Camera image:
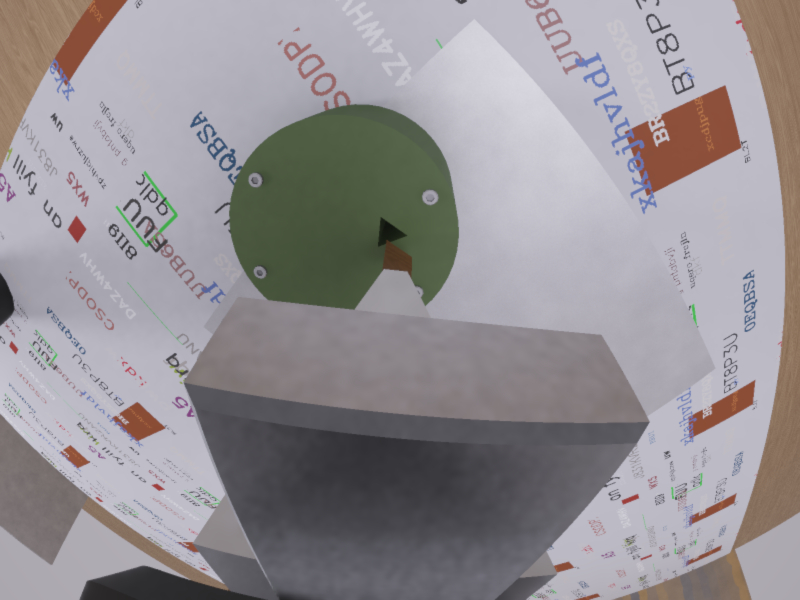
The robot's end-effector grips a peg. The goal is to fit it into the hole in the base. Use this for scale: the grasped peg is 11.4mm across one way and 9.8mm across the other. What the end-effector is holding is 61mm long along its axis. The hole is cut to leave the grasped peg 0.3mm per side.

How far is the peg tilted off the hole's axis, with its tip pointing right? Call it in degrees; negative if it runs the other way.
-3
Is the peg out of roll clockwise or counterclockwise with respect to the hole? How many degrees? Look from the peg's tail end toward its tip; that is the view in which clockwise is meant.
0°
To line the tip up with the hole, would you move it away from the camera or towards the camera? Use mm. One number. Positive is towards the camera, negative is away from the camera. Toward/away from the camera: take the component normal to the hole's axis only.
5.8
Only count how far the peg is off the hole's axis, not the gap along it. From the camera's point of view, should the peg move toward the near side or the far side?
Toward the near side.
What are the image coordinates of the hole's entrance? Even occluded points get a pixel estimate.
[388, 233]
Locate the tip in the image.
[394, 254]
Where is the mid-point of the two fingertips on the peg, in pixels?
[392, 298]
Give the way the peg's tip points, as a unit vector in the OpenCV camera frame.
[0.03, -0.53, 0.85]
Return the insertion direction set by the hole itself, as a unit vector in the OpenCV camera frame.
[0.08, -0.53, 0.85]
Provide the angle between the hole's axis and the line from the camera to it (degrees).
23
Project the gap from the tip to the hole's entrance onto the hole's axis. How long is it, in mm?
5.0 mm
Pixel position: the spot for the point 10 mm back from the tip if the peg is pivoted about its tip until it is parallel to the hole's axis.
[391, 267]
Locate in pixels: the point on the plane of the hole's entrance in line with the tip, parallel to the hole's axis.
[395, 249]
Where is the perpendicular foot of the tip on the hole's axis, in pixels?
[387, 238]
